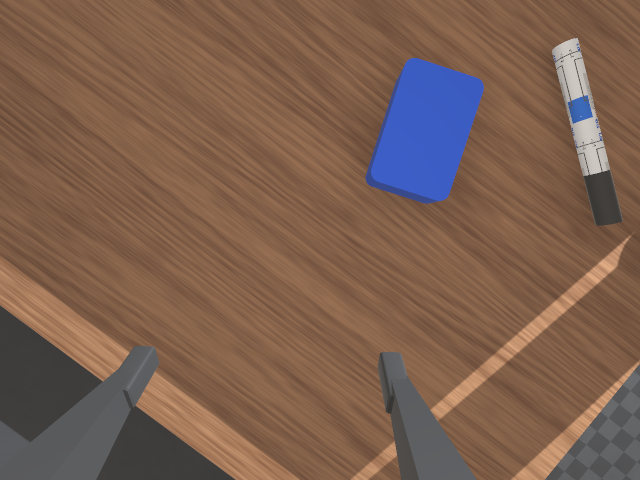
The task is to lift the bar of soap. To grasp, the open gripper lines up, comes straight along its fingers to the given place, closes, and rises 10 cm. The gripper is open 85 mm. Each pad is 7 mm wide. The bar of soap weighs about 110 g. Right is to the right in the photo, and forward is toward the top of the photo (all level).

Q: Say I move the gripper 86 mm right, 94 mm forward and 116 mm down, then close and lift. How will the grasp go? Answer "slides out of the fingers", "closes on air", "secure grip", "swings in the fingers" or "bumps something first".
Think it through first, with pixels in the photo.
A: Open fingertips: [351, 166] and [466, 169]
Their height above the table: 17 mm
Way in: clear.
The fingers overlap it by 12 mm from their tips.
Width at the pads: 62 mm
Once gripped, the pads press on it about 10° from head-on.
Weight: about 110 g
Center of mass: [421, 135]
The pads can hold that.
Answer: secure grip
